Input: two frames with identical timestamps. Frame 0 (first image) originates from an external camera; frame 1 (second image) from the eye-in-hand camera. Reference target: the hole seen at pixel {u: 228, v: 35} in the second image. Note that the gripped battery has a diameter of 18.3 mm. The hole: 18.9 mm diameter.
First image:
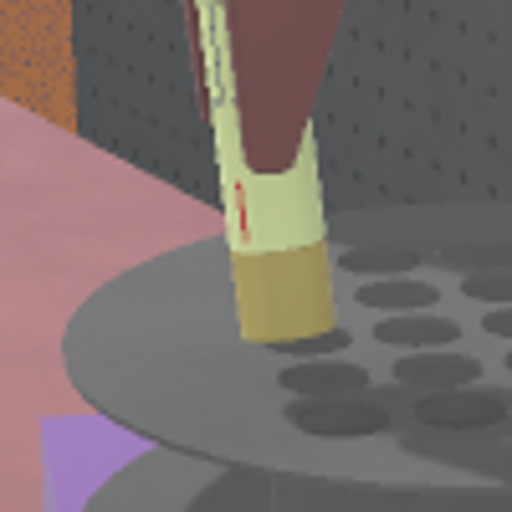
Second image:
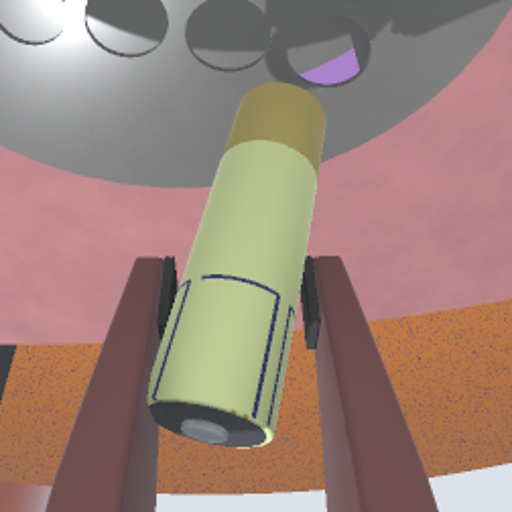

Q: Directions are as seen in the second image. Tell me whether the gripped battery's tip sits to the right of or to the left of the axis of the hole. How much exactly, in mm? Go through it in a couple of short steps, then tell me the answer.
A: Leading end at [282, 117], hole at [228, 35]
Gap along the axis ≈ 14.9 mm
Pushed straight in, it lands at [280, 77]
Its miss has a component of 53.2 px right
Scale that way ≈ 4.52 px/mm
Offset = 53.2 / 4.52 = 11.8 mm
Answer: Right, 11.8 mm

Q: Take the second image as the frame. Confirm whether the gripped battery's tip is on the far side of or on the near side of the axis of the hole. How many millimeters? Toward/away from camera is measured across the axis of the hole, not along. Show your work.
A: The second image: leading end at [282, 117], hole at [228, 35]
The first image: leading end at [289, 332], hole at [324, 377]
Let g be the gap along the axis, d the offset away from the second image's camera, and s the offset to the right in the second image
s ≈ 11.8 mm
In the second image it looks 15.4 mm out along the axis: 0.49 g + 0.87 d - 0.09 s = 15.4
In the first image it looks 8.8 mm out along the axis: 0.93 g - 0.11 d - 0.34 s = 8.8
Solving: g = 15.0 mm, d = 10.5 mm
Answer: Far side, 10.5 mm

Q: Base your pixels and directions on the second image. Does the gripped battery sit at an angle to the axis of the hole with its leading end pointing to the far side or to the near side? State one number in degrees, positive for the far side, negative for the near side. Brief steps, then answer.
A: If it were straight, the gripped battery would be seen about 37° from end-on
It's seen about 40° from end-on
Its back end leans 40 - 37 = 3° to the far side, so its leading end points to the near side
Answer: -3

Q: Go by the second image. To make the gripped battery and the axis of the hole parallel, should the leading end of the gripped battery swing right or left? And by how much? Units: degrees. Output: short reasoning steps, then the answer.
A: Leading end at [282, 117]
50 mm back along its center line: [229, 333]
If it were straight, that would be at [288, 330]
The difference has a component of 59.2 px left
At about 6.91 px/mm, that's 59.2 / 6.91 = 8.6 mm
Its back end leans asin(8.6 / 50) = 10° that way, so its leading end points right
Answer: Left, 10°
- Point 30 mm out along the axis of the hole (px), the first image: [321, 232]
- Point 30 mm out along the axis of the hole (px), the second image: [219, 119]
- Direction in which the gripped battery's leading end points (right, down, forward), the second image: [0.19, -0.68, 0.71]
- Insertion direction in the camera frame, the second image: [0.02, -0.66, 0.75]
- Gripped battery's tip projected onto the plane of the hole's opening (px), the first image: [291, 405]

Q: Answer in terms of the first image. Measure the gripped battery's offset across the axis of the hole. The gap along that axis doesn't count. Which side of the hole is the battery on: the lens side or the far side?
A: the lens side

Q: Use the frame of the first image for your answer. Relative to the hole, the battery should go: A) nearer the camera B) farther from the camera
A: B

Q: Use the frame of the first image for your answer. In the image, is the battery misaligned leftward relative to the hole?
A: Yes
